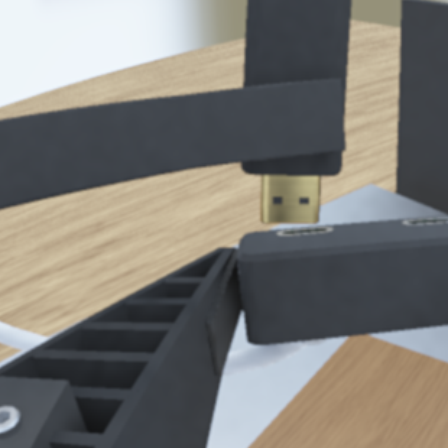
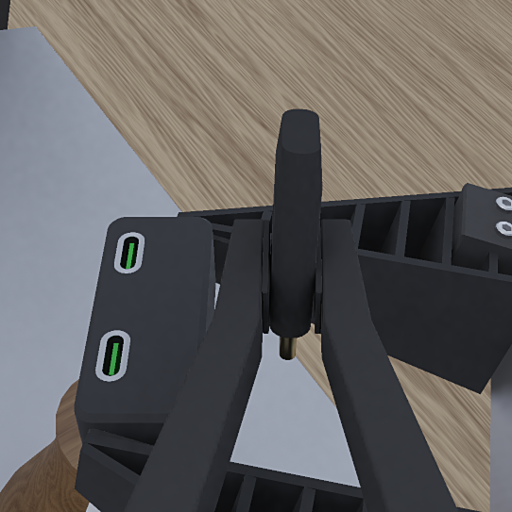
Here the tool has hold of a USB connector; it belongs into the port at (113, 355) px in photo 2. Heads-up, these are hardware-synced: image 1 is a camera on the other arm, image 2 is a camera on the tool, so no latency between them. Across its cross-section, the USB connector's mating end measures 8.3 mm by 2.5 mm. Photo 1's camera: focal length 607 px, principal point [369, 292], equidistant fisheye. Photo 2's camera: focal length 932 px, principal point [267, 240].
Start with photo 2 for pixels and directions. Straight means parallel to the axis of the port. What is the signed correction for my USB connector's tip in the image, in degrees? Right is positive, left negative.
3°

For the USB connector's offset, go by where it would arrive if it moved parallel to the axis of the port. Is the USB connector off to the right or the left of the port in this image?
The right

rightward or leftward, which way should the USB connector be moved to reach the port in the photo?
leftward

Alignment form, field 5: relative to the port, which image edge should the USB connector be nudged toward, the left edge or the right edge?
Left edge

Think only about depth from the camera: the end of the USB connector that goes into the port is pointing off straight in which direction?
Toward the camera

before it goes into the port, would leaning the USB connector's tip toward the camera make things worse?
yes

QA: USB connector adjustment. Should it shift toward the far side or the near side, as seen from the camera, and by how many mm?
Far side, 7.3 mm

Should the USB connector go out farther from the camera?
Yes

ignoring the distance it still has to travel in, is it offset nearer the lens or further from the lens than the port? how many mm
nearer the lens, 7.3 mm
